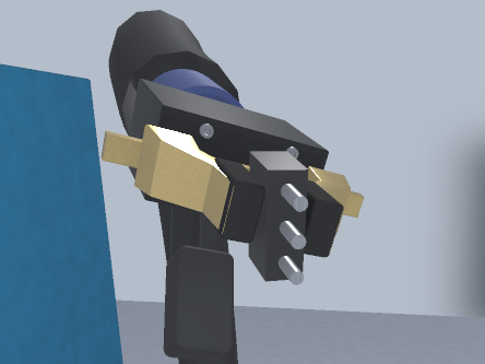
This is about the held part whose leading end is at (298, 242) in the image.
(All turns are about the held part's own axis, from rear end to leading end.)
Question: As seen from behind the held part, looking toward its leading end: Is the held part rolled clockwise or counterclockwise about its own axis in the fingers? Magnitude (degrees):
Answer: clockwise, 14°
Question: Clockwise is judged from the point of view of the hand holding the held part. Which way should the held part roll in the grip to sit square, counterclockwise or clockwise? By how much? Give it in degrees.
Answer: counterclockwise, 14°
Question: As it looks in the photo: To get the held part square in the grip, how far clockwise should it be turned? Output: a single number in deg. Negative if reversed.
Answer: 14
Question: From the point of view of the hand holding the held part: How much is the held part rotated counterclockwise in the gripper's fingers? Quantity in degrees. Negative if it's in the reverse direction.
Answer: -14
